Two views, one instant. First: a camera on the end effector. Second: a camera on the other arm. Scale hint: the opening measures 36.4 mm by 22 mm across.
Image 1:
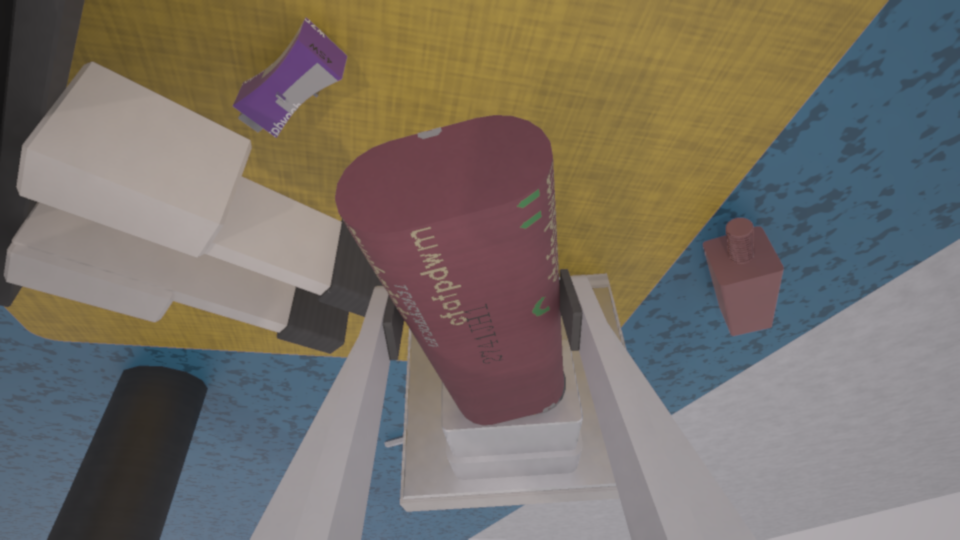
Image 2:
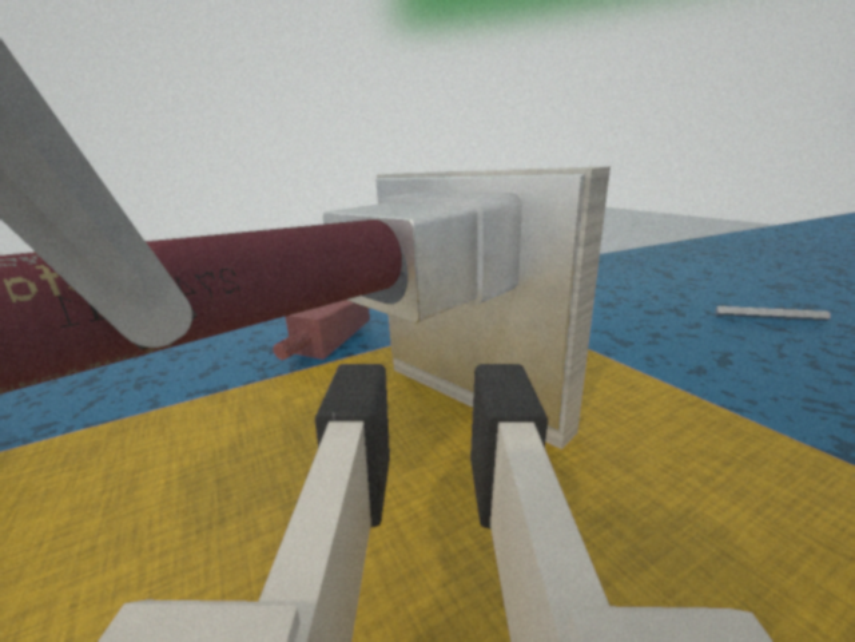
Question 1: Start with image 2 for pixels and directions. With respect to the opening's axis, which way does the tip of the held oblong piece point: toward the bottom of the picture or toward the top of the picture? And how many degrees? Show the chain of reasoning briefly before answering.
Tip at [360, 256]
50 mm back along its center line: [174, 289]
If it were straight, that would be at [172, 301]
The difference has a component of 10.6 px toward the top of the picture
At about 4.95 px/mm, that's 10.6 / 4.95 = 2.1 mm
Its rear end leans asin(2.1 / 50) = 2° that way, so its tip points toward the bottom of the picture
Answer: Down, 2°
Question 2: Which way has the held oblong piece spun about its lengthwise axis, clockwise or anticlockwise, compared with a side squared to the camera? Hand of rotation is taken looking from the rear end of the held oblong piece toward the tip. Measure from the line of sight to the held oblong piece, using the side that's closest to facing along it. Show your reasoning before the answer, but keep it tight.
Across its tip, its midline runs from [354, 221] to [365, 289]
Square to the camera, that would run from [353, 222] to [367, 289]
So it's rolled about 4° clockwise
Answer: Clockwise
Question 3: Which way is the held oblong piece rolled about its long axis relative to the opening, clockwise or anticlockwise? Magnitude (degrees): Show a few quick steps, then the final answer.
Across its tip, its midline runs from [354, 221] to [365, 289]
Matched to the opening, that would run from [358, 221] to [362, 289]
So it's rolled about 8° anticlockwise
Answer: Anticlockwise, 8°
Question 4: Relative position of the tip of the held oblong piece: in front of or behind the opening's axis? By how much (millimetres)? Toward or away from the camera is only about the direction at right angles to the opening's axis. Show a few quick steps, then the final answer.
Image 2: tip at [360, 256], opening at [366, 264]
Image 1: tip at [509, 388], opening at [508, 382]
Let g be the gap along the axis, d the offset away from image 2's camera, and s the offset downward in image 2
s ≈ -2.6 mm
In image 2 it looks 1.2 mm out along the axis: 0.82 g + 0.57 d + 0.01 s = 1.2
In image 1 it looks 0.2 mm across the axis (right is positive): 0.96 d - 0.27 s = 0.2
Solving: g = 1.9 mm, d = -0.5 mm
Answer: In front, 0.5 mm
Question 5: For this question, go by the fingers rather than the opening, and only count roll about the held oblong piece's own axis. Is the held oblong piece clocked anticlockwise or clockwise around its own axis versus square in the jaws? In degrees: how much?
Anticlockwise, 9°
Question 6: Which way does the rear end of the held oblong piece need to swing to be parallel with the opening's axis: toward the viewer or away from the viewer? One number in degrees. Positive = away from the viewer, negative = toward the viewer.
5
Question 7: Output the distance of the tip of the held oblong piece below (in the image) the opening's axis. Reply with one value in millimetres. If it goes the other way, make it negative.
-2.6
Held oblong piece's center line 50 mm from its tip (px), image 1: [485, 311]
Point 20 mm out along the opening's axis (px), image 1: [506, 352]
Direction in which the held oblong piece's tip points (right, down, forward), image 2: [0.66, -0.27, 0.70]
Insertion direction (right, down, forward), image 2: [0.71, -0.32, 0.63]
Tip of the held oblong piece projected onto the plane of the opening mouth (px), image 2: [365, 255]
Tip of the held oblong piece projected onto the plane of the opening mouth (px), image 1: [509, 390]
